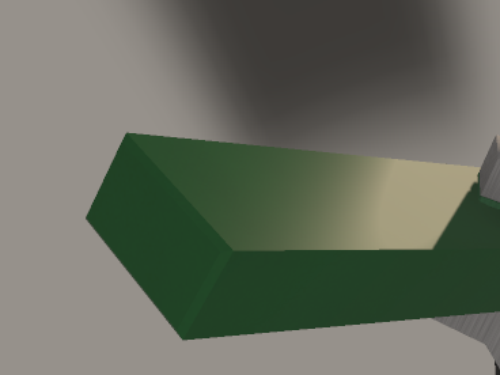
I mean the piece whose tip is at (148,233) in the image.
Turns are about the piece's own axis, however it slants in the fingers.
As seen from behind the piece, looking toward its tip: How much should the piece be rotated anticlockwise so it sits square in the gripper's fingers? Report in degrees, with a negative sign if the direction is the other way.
-5

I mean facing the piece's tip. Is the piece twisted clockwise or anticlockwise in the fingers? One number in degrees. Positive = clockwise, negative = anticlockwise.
+5
